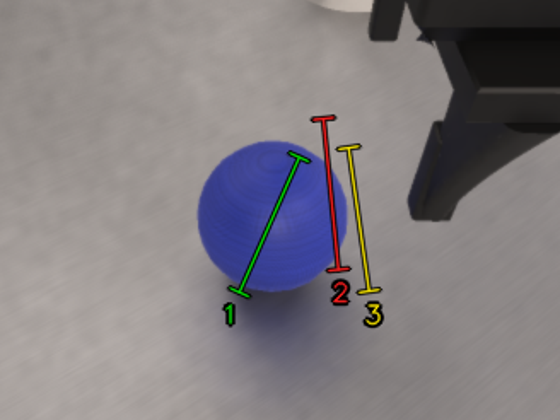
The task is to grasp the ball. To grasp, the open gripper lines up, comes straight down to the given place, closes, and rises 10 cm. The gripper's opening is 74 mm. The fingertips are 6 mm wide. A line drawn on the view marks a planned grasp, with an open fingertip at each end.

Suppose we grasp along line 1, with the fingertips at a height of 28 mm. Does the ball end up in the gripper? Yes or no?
Yes
